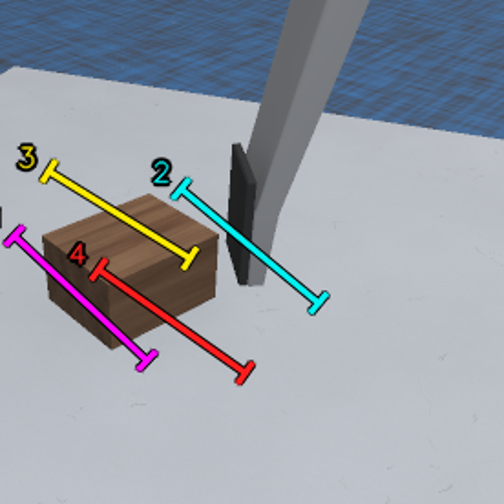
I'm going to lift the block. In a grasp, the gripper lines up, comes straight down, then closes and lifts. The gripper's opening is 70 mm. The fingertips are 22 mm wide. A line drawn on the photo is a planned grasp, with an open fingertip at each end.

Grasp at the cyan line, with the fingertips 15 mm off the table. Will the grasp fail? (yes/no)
yes
